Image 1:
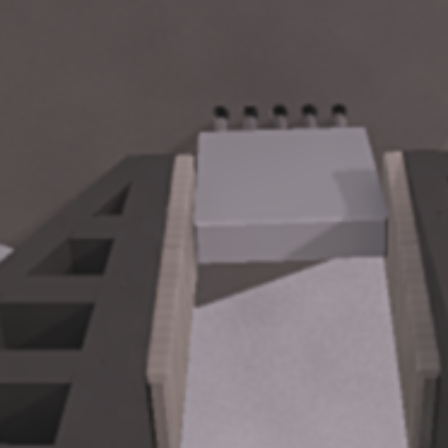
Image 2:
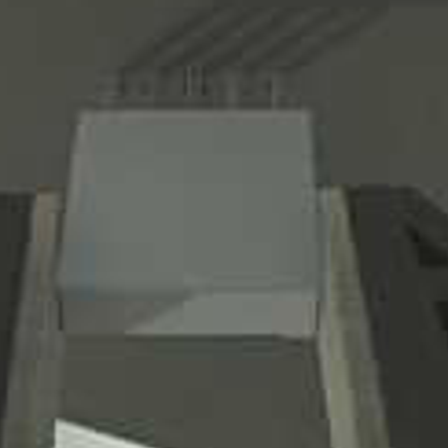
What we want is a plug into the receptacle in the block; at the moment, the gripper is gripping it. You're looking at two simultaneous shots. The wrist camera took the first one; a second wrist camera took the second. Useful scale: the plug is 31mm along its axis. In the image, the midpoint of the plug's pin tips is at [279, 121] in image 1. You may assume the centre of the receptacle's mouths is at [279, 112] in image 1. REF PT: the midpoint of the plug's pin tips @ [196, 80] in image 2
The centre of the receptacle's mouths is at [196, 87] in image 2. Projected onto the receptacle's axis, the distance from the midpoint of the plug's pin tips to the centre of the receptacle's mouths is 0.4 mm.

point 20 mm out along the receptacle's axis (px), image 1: [281, 199]
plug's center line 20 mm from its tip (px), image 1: [287, 193]
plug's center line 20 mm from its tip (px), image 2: [191, 222]
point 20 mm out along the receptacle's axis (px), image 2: [199, 209]
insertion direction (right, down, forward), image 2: [0.02, -0.54, 0.84]
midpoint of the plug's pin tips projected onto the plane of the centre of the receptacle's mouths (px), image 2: [196, 78]
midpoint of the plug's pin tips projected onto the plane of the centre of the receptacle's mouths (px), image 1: [279, 119]
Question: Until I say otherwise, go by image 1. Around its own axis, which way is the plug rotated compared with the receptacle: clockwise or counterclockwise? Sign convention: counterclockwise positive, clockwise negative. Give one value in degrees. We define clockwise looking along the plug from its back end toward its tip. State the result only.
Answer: 0
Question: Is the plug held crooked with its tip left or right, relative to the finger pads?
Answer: left
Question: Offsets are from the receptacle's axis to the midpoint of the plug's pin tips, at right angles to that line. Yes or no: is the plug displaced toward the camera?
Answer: No
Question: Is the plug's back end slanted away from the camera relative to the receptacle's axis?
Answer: no
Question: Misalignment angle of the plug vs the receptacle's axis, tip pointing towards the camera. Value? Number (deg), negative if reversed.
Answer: -5
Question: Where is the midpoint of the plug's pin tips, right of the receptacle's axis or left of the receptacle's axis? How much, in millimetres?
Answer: 0 mm
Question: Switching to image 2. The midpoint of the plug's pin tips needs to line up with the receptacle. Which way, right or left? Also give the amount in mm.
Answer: 0 mm
